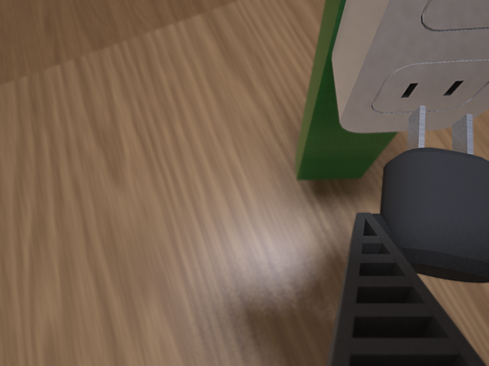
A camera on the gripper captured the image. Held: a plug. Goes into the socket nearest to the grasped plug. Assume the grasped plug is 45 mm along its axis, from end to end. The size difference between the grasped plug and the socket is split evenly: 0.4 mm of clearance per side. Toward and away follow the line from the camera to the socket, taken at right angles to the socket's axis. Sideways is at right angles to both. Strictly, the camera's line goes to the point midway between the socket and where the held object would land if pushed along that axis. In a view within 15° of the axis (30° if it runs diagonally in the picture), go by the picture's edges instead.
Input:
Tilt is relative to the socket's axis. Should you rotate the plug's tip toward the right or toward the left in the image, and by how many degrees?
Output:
Toward the left, 10.8°

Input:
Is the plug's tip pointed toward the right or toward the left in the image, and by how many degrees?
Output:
Toward the right, 10.8°

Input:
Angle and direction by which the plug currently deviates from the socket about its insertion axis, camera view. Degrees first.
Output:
4.3° clockwise

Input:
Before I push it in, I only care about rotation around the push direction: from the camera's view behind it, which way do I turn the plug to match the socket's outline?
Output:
Counterclockwise

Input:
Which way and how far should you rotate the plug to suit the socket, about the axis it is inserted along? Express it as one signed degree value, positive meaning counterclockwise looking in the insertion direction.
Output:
+4.3°
